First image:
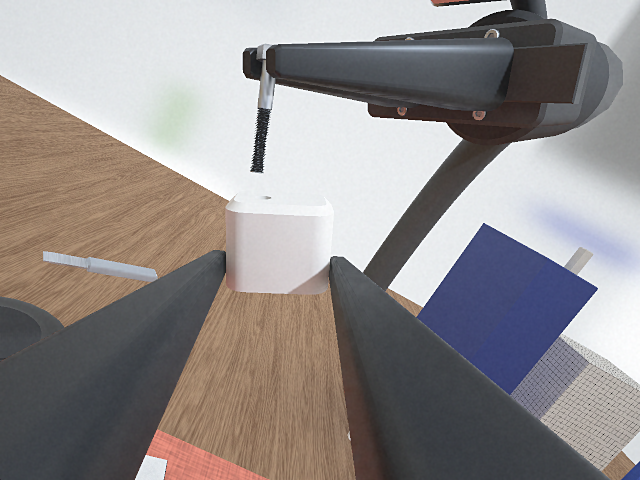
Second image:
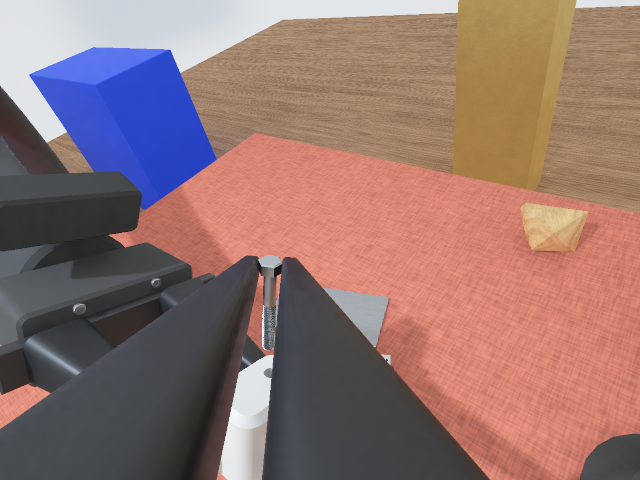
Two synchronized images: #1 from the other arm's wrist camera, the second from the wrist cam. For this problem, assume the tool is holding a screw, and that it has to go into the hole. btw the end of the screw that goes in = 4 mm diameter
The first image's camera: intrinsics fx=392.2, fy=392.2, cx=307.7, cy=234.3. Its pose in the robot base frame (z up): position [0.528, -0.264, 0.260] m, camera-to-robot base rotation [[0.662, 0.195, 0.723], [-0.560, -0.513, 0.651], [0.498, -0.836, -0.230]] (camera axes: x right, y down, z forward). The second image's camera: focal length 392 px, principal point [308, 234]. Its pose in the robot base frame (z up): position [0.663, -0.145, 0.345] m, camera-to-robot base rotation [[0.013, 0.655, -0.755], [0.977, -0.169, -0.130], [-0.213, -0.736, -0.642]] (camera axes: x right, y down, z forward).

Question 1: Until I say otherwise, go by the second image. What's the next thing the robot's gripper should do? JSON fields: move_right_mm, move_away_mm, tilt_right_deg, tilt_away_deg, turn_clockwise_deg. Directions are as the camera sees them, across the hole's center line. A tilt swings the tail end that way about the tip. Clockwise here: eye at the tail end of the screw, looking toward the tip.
{"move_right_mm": 1.2, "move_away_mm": -3.3, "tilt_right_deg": 0, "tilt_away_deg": 7, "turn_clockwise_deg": 0}
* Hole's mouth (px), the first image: [263, 197]
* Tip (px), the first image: [256, 172]
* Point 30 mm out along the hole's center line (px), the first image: [265, 84]
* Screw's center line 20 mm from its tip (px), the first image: [266, 95]
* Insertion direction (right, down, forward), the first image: [-0.06, 0.95, 0.30]
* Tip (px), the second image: [268, 346]
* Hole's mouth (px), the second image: [271, 372]
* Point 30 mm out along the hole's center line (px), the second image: [273, 287]
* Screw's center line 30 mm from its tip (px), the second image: [270, 265]
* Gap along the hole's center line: 0.7 cm
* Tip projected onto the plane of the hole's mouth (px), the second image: [267, 366]
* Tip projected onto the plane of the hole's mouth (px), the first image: [256, 199]
